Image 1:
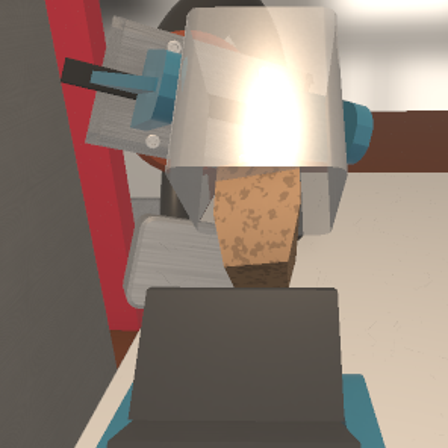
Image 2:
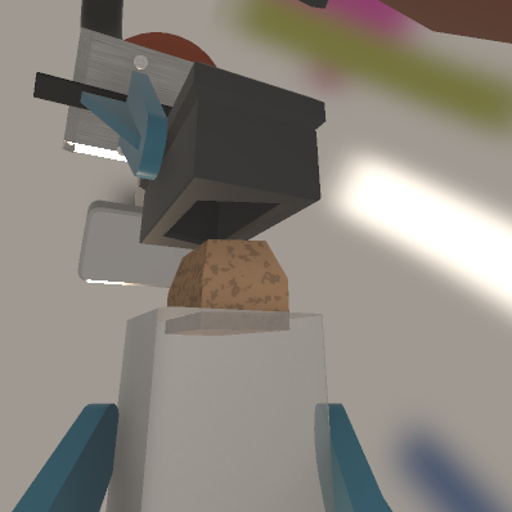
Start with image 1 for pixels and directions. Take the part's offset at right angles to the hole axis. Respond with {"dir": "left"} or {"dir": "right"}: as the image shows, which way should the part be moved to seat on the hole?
{"dir": "left"}
